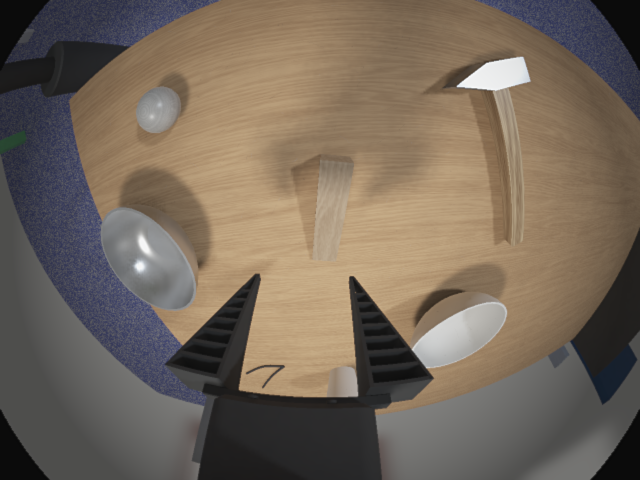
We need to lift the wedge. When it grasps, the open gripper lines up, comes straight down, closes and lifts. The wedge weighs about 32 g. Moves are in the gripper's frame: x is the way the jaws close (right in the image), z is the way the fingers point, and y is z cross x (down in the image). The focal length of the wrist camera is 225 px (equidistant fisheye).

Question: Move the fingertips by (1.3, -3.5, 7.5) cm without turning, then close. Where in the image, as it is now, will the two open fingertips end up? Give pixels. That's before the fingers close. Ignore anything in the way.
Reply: (287, 196) and (357, 198)

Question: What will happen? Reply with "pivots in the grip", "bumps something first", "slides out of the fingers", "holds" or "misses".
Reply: holds
